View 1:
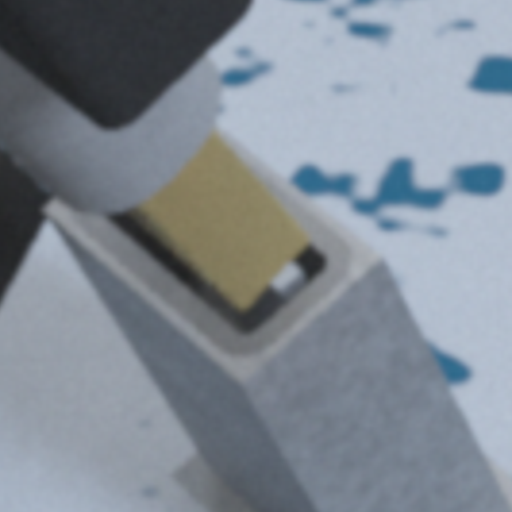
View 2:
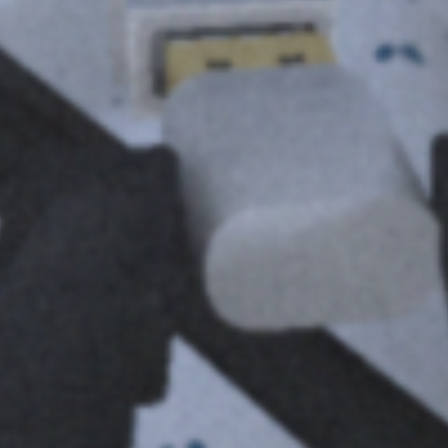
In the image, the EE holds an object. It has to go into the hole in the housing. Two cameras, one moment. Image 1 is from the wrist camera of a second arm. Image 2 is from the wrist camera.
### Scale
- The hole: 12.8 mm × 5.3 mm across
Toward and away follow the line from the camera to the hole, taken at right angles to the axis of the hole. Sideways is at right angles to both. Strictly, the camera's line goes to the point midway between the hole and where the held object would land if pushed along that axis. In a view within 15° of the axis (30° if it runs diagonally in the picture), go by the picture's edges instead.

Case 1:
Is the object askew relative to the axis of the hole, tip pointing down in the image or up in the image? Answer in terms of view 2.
up
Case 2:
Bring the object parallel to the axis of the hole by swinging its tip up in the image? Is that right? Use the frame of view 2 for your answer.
no
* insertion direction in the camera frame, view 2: [-0.07, -0.19, 0.98]
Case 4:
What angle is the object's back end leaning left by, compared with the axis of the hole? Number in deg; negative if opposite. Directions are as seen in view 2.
-5
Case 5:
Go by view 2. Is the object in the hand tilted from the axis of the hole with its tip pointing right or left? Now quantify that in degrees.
left, 5°
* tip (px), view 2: [245, 65]
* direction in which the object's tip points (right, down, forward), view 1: [0.28, 0.52, 0.81]
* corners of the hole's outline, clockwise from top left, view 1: [88, 203], [172, 131], [334, 262], [246, 340]
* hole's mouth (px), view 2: [234, 59]
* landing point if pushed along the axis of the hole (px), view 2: [243, 59]
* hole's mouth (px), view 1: [208, 232]
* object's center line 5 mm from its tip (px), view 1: [151, 156]
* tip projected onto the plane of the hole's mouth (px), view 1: [217, 240]
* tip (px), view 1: [198, 206]
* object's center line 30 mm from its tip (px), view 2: [308, 221]
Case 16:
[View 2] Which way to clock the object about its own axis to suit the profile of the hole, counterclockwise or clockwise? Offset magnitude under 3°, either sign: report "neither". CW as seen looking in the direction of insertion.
neither
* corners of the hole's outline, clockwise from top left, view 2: [148, 30], [316, 20], [319, 88], [152, 98]
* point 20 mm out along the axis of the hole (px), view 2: [249, 111]
